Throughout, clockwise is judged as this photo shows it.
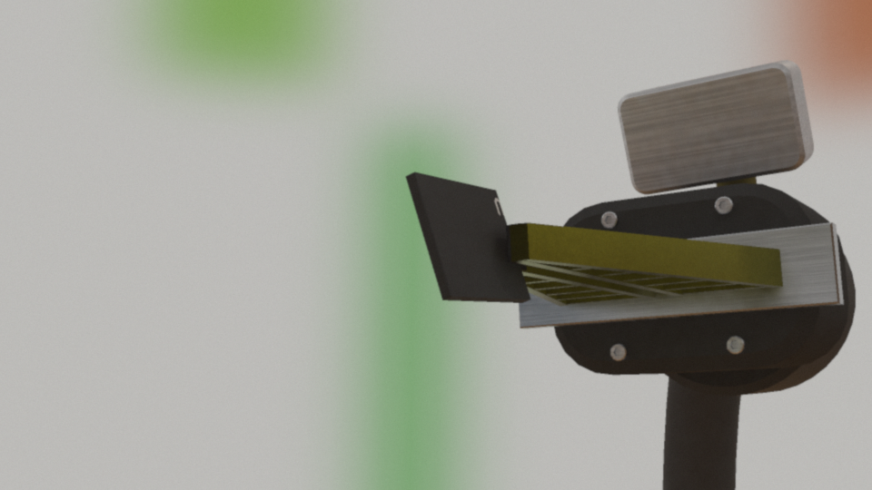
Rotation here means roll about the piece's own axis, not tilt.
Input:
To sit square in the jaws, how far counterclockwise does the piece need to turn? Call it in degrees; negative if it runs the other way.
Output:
-15

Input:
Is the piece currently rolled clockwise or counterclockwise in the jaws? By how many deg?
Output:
15° counterclockwise
